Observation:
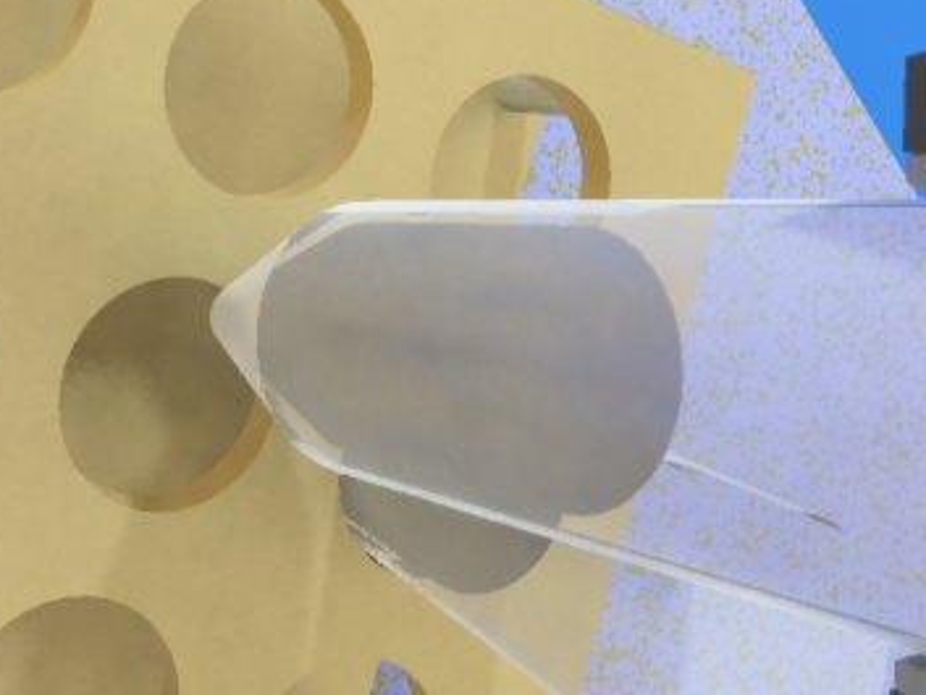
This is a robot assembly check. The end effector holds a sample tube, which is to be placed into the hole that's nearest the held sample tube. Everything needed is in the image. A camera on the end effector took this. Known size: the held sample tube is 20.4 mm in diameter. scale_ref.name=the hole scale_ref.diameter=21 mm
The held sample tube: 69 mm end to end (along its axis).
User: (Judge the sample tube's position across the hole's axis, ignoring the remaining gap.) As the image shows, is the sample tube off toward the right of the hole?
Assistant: Yes
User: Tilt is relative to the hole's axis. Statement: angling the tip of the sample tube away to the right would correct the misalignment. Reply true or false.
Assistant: true
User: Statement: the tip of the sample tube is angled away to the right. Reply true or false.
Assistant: false
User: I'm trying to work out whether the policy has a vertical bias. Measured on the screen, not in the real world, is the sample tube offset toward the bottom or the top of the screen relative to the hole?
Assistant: Top
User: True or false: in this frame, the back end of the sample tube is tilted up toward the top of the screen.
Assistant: True
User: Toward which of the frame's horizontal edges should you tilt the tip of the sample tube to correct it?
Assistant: Toward the top edge
